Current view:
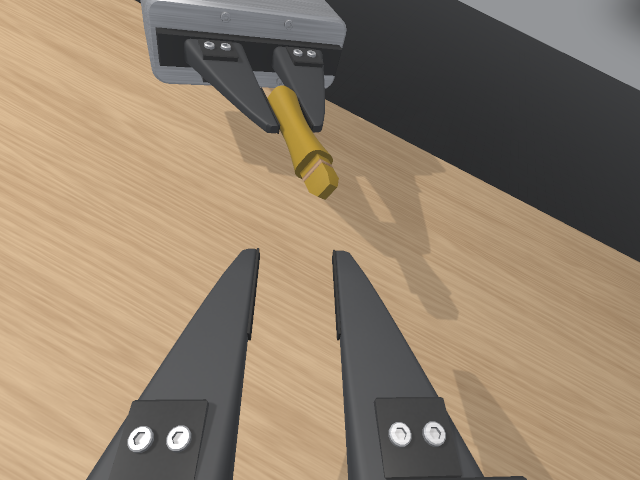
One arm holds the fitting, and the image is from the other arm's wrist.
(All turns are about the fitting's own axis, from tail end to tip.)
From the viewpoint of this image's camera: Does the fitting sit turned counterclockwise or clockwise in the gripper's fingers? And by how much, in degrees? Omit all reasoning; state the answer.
Clockwise, 29°

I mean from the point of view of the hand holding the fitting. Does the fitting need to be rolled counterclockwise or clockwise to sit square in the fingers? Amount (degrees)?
Clockwise, 29°

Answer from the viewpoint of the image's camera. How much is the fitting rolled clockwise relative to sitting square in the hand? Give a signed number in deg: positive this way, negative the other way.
29
